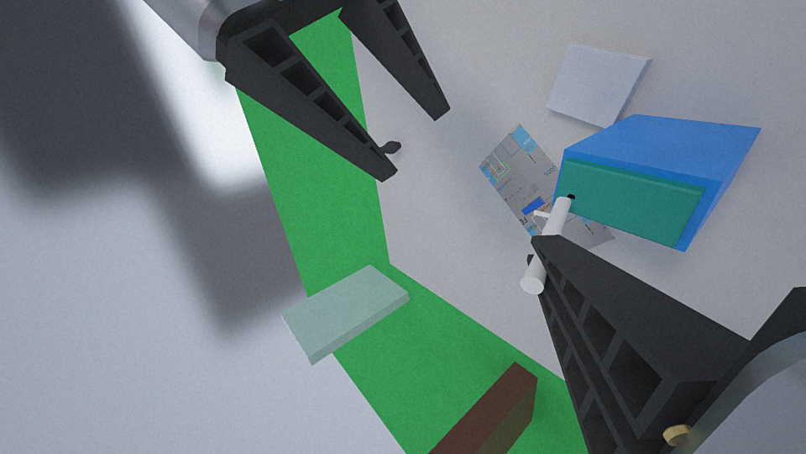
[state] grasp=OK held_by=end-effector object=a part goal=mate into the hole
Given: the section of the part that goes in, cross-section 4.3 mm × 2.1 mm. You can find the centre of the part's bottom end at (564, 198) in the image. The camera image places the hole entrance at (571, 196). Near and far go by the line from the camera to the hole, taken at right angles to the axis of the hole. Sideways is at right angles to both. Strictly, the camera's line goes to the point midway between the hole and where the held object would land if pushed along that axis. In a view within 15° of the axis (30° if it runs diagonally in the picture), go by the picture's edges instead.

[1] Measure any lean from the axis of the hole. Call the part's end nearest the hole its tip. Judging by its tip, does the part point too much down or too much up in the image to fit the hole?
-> up
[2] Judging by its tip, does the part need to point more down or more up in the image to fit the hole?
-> down
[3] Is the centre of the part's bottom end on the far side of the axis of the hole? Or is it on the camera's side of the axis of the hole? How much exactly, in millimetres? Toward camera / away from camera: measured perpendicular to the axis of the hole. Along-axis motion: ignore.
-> Camera's side, 0.7 mm
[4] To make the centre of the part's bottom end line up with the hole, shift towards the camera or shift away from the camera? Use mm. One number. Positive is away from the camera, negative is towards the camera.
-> 0.7
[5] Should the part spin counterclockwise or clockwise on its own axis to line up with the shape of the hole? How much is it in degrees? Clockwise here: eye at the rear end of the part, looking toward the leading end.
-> Hard to tell from this view: somewhere between 7.0 degrees clockwise and 28.0 degrees counterclockwise. A closer look or another angle would help.
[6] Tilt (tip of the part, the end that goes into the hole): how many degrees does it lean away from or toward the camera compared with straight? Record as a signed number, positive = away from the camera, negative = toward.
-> 12.7°
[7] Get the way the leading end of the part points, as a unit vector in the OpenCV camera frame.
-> [0.54, -0.44, 0.72]
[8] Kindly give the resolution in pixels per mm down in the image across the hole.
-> 1.7
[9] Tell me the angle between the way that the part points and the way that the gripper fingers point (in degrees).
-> 33.8 degrees
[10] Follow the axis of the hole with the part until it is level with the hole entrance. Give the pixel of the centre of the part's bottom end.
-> (571, 194)
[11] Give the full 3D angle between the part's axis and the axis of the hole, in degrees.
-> 18.3 degrees
